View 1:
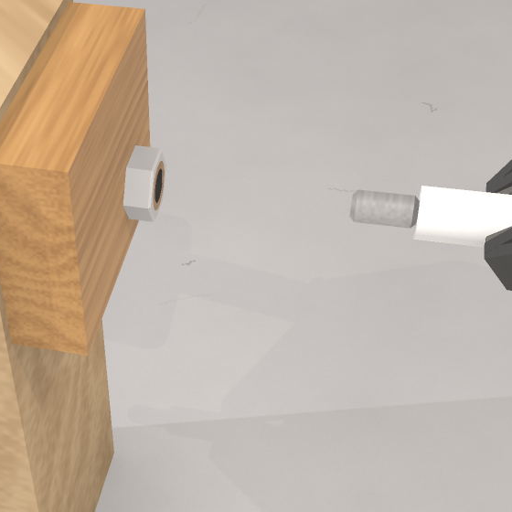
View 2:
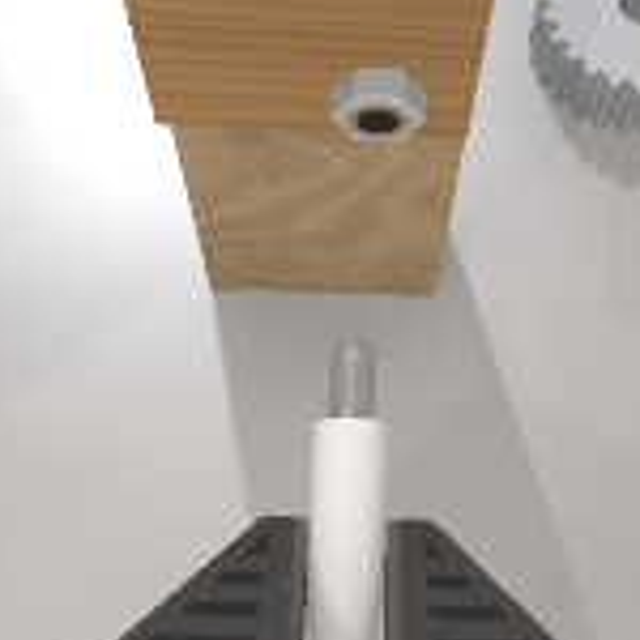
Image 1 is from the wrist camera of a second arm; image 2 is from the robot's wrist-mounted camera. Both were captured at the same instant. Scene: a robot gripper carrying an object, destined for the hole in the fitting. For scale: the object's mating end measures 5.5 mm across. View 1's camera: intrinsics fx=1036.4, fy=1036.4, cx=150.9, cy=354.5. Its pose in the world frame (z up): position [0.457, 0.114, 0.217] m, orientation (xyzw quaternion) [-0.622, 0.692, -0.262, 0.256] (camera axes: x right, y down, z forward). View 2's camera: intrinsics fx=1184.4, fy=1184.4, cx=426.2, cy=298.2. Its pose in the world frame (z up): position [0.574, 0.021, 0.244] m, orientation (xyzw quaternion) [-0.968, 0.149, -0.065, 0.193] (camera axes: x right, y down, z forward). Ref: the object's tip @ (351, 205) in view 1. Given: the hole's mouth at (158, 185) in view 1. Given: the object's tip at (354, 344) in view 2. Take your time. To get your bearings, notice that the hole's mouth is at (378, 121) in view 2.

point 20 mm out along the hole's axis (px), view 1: (269, 199)
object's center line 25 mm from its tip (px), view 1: (504, 221)
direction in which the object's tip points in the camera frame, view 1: [-0.97, -0.14, 0.19]
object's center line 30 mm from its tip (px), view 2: (345, 587)
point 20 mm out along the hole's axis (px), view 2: (374, 252)
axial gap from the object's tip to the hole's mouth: 0.0341 m
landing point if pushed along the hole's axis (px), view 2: (362, 110)
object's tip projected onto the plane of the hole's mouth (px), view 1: (155, 181)
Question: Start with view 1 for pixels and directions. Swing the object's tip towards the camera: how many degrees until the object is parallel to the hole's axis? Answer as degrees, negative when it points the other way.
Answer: 1
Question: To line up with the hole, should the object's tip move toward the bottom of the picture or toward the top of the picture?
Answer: down
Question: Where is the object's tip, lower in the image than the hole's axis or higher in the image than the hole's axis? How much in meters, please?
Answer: higher, 0.0007 m
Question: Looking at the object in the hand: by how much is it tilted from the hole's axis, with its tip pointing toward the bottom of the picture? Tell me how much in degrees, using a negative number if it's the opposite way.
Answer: 1
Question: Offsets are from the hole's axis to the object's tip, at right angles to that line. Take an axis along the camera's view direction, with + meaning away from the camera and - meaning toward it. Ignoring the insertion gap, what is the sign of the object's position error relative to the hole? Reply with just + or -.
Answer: -
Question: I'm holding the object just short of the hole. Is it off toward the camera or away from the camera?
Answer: It's off toward the camera.
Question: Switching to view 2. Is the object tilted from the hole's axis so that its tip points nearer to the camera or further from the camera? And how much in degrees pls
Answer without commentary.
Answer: further, 1°
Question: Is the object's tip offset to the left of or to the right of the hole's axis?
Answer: left
